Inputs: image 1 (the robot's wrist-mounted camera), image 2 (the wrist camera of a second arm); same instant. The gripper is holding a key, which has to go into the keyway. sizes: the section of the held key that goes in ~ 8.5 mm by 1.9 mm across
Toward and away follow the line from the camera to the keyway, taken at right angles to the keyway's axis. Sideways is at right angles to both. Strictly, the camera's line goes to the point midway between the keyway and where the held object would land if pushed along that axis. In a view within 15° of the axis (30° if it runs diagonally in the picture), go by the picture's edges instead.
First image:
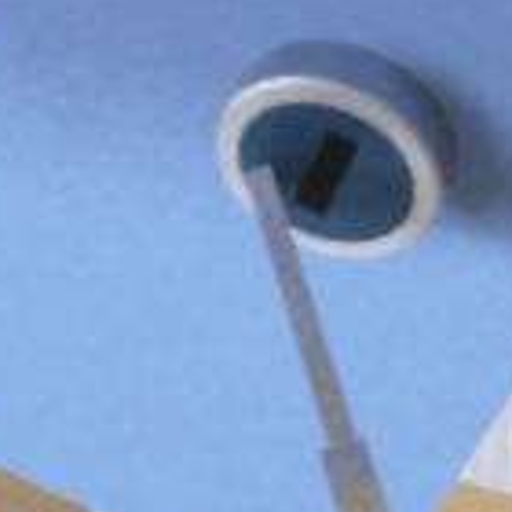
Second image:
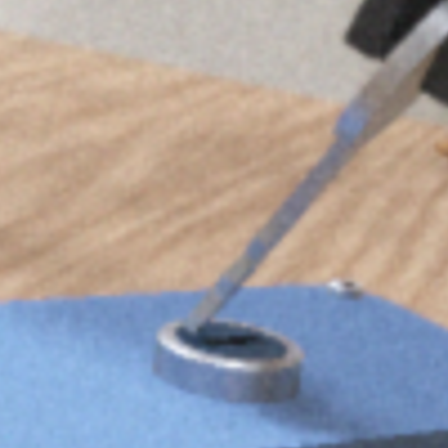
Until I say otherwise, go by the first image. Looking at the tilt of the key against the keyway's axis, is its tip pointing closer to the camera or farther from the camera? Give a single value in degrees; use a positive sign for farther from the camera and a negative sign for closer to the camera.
16

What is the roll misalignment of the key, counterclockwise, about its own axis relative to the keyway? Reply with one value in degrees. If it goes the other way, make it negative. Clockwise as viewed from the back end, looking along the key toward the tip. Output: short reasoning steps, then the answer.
Across its tip, its midline runs from x=250, y=188 to x=274, y=181
Matched to the keyway, that would run from x=250, y=183 to x=274, y=186
So it's rolled about 32° counterclockwise
Answer: 32

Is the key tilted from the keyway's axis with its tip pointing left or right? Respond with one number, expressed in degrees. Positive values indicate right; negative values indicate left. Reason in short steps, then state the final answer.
Tip at x=262, y=185
30 mm back along its center line: x=349, y=459
If it were straight, that would be at x=115, y=475
The difference has a component of 202.6 px right
At about 14.79 px/mm, that's 202.6 / 14.79 = 13.7 mm
Its back end leans asin(13.7 / 30) = 27° that way, so its tip points left
Answer: -27

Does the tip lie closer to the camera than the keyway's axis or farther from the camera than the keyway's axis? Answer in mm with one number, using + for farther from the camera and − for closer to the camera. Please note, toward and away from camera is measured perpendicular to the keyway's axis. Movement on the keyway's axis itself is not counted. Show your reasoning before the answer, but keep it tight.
The first image: tip at x=262, y=185, keyway at x=325, y=174
The second image: tip at x=190, y=327, keyway at x=231, y=341
Let g be the gap along the axis, d the offset away from the first image's camera, and s the offset to the right in the first image
s ≈ -4.0 mm
In the first image it looks 2.9 mm out along the axis: 0.72 g + 0.69 d + 0.01 s = 2.9
In the second image it looks 0.9 mm out along the axis: 0.96 g - 0.18 d - 0.23 s = 0.9
Solving: g = 0.7 mm, d = 3.6 mm
Answer: 3.6

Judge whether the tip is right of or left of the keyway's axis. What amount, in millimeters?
left, 4.0 mm
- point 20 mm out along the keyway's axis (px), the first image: x=237, y=359
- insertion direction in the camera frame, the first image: [0.26, -0.64, 0.72]
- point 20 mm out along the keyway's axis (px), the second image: x=256, y=187
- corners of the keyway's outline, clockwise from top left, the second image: x=195, y=340, x=253, y=335, x=266, y=342, x=208, y=347
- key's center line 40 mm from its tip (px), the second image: x=386, y=99
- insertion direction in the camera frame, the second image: [-0.16, 0.97, 0.18]
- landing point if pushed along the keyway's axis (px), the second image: x=190, y=332
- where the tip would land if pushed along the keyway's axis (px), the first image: x=265, y=179

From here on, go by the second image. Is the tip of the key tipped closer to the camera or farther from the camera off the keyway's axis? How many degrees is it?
farther, 14 degrees

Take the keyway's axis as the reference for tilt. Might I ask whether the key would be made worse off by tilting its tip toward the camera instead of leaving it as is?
No

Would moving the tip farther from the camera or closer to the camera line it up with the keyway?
closer
